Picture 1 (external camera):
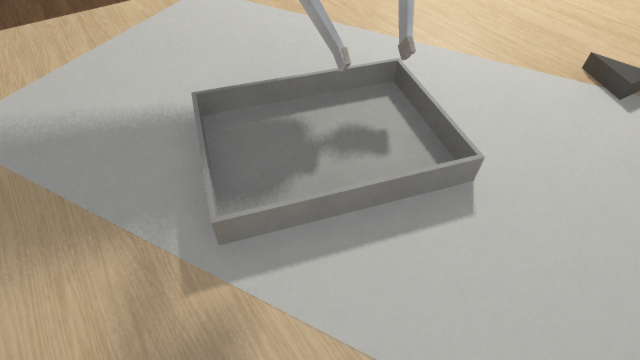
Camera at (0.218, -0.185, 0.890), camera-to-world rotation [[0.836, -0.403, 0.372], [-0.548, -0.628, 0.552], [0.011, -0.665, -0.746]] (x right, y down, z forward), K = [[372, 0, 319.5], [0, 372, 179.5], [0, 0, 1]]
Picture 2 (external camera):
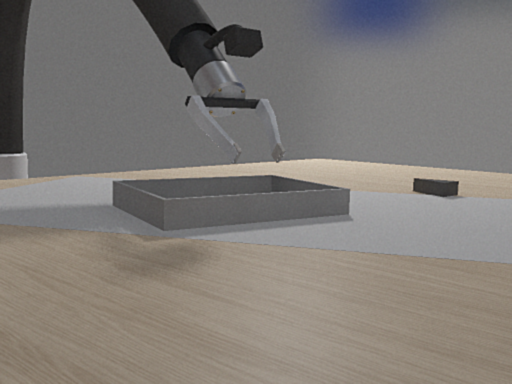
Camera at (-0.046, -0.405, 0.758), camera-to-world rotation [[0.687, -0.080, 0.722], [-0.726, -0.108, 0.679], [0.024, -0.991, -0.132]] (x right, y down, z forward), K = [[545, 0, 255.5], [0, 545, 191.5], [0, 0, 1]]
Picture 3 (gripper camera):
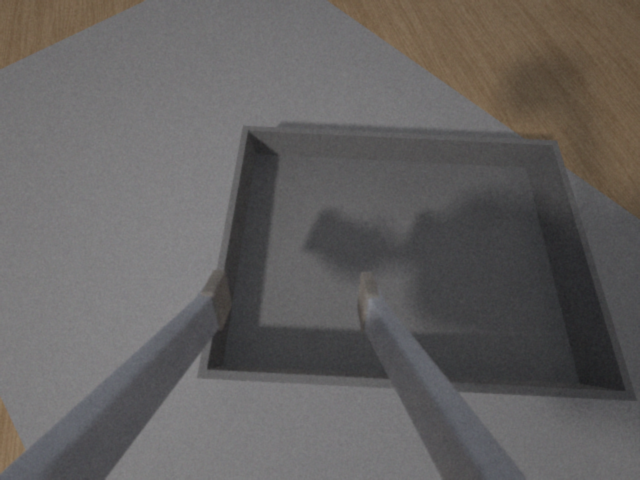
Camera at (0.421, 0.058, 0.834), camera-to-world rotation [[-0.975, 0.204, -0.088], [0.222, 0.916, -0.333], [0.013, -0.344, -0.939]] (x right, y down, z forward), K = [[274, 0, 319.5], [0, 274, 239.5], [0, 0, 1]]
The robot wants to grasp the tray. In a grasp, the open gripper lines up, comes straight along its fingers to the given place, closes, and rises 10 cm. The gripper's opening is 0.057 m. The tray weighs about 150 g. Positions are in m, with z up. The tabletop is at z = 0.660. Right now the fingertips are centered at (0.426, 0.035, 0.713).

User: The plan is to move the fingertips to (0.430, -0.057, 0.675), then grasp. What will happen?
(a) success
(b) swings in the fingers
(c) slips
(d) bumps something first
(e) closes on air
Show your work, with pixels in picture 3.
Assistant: Open fingertips: (226, 168) and (309, 170)
Their height above the table: 0.015 m
Way in: clear.
The fingers overlap it by 0.030 m from their tips.
Width at the pads: 0.004 m
Once gripped, the pads press on it head-on.
Weight: about 150 g
Center of mass: (396, 250)
The pads can hold that.
Answer: a

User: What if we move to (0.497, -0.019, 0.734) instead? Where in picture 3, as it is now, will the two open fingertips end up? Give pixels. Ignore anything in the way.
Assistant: (25, 189) and (165, 191)

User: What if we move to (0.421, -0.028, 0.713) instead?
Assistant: (226, 167) and (336, 168)
